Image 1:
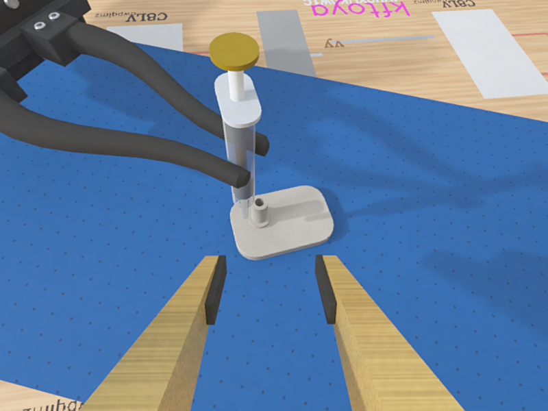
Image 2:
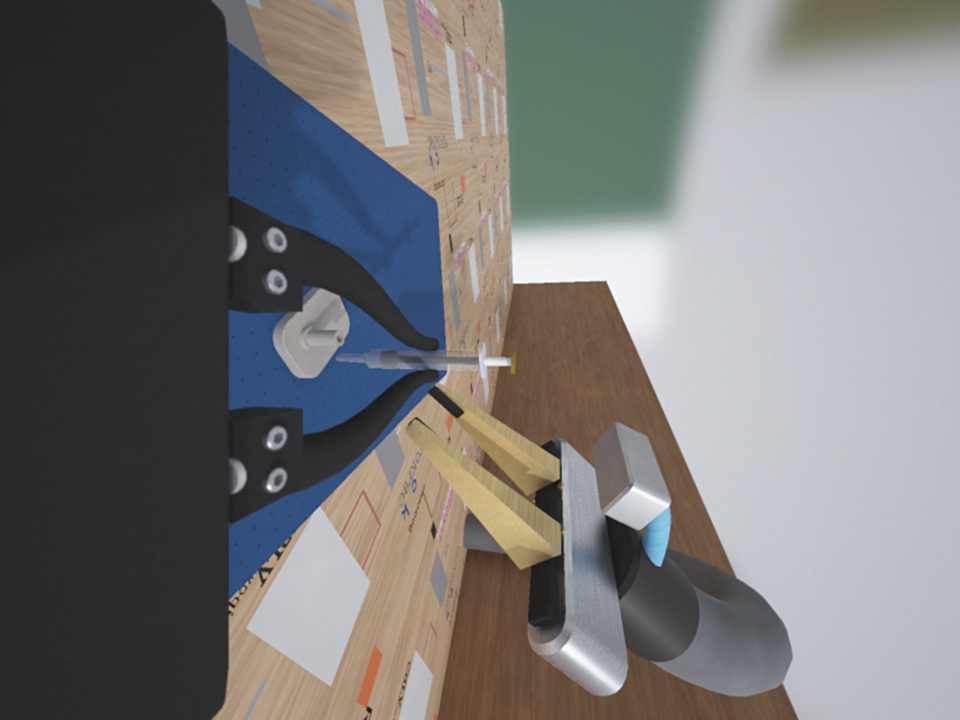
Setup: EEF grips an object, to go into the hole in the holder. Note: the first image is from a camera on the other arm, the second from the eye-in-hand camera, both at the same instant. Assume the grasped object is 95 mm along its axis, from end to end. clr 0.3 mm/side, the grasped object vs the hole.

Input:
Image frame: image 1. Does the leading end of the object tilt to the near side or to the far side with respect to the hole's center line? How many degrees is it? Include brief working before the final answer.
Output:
If it were straight, the object would be seen about 26° from end-on
It's seen about 25° from end-on
Its tail end leans 26 - 25 = 1° to the near side, so its leading end points to the far side
Final answer: Far side, 1 degree
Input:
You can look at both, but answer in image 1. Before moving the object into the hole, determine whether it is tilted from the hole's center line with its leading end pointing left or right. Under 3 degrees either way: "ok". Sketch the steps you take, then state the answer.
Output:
Leading end at (245, 216)
50 mm back along its center line: (241, 158)
If it were straight, that would be at (240, 156)
The difference has a component of 1.4 px right
At about 2.77 px/mm, that's 1.4 / 2.77 = 0.5 mm
Its tail end leans asin(0.5 / 50) = 1° that way, so its leading end points left
Final answer: ok
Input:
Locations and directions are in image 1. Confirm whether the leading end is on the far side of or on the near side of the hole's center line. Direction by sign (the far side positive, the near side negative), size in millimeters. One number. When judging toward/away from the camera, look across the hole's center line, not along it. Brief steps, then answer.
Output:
Image 1: leading end at (245, 216), hole at (259, 202)
Image 2: leading end at (337, 357), hole at (339, 338)
Let g be the gap along the axis, d the offset away from image 1's camera, and s the offset to the right in image 1
s ≈ -7.6 mm
In image 1 it looks -7.0 mm out along the axis: 0.47 g + 0.88 d + 0.04 s = -7.0
In image 2 it looks -1.1 mm out along the axis: 0.83 g - 0.25 d + 0.5 s = -1.1
Solving: g = 0.8 mm, d = -8.1 mm
Final answer: -8.1
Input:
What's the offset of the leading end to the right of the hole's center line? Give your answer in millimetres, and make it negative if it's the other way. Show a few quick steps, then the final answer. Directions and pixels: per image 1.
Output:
Leading end at (245, 216), hole at (259, 202)
Gap along the axis ≈ 0.8 mm
Pushed straight in, it lands at (245, 216)
Its miss has a component of 14.9 px left
Scale that way ≈ 1.95 px/mm
Offset = 14.9 / 1.95 = 7.6 mm
Final answer: -7.6
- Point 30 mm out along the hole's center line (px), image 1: (259, 169)
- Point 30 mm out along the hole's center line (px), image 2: (390, 338)
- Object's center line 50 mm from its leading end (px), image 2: (427, 359)
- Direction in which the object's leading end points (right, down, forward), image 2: [-0.99, -0.02, 0.16]
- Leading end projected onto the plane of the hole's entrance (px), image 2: (336, 357)
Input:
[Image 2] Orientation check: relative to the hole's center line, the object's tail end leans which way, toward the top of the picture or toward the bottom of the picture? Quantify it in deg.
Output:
Down, 1 degree
